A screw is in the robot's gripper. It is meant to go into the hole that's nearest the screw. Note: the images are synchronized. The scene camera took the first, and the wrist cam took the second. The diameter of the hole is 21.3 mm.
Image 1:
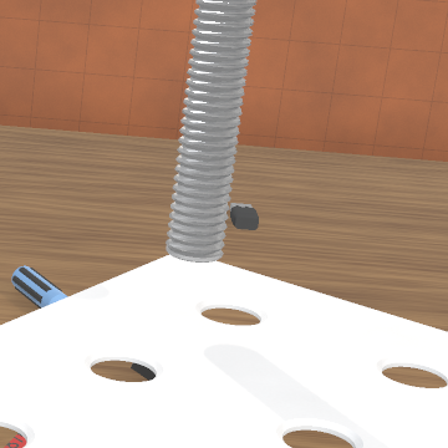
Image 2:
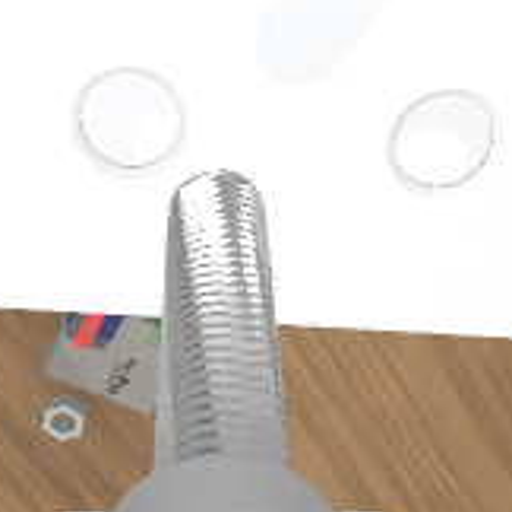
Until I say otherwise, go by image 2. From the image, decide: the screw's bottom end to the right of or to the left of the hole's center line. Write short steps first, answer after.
Tip at x=216, y=211, hole at x=129, y=124
Gap along the axis ≈ 24.5 mm
Pushed straight in, it lands at x=215, y=162
Its miss has a component of 88.7 px right
Scale that way ≈ 4.58 px/mm
Offset = 88.7 / 4.58 = 19.4 mm
Answer: Right
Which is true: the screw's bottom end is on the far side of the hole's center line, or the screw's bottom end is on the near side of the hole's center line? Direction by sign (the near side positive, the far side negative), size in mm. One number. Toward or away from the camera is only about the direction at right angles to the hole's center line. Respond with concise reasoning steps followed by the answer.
Image 2: tip at x=216, y=211, hole at x=129, y=124
Image 1: tip at x=193, y=253, hole at x=231, y=311
Let g be the gap along the axis, d the offset away from image 2's camera, and s the offset to the right in image 2
s ≈ 19.4 mm
In image 2 it looks 13.9 mm out along the axis: 0.37 g + 0.92 d - 0.1 s = 13.9
In image 1 it looks 17.9 mm out along the axis: 0.93 g + 0.16 d - 0.32 s = 17.9
Solving: g = 24.7 mm, d = 7.3 mm
Answer: -7.3
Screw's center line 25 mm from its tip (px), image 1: x=202, y=183
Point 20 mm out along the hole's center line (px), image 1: x=238, y=258
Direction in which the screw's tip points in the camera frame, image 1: [-0.07, 0.94, 0.34]
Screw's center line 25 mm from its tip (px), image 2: x=217, y=271
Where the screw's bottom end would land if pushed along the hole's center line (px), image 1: x=185, y=319
